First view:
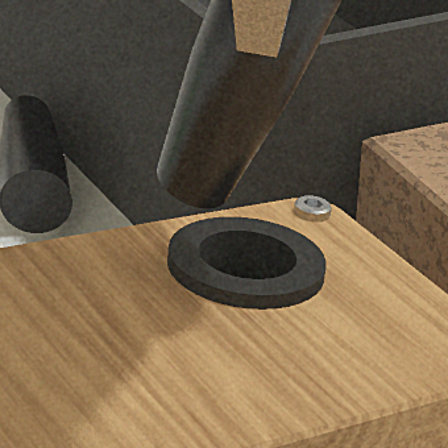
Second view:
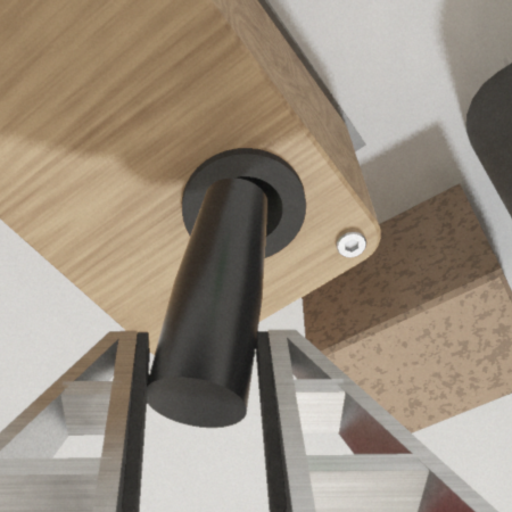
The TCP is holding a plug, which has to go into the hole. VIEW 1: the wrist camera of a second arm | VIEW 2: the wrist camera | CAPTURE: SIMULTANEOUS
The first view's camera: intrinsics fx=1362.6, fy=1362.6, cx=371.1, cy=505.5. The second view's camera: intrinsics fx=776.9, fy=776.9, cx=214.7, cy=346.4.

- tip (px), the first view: (192, 181)
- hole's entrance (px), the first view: (248, 254)
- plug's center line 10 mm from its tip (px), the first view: (220, 119)
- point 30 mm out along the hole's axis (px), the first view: (274, 27)
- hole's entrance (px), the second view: (244, 211)
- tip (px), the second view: (236, 200)
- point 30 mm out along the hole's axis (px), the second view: (254, 326)
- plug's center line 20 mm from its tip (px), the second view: (214, 309)
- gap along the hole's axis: 10 mm
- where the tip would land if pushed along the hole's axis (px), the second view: (234, 168)
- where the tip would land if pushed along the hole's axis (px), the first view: (187, 251)
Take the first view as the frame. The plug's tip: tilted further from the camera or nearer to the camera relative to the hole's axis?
further
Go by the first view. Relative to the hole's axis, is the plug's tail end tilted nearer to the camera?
yes
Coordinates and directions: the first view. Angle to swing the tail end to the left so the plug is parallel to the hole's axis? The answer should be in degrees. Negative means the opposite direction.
16
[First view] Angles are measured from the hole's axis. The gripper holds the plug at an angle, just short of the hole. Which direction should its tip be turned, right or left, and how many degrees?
Right, 16 degrees
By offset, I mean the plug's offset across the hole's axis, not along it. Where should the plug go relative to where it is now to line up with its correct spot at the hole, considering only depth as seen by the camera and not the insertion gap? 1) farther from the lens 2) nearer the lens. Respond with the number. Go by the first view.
1
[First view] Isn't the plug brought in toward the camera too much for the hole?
Yes
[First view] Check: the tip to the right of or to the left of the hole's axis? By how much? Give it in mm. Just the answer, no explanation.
8 mm left
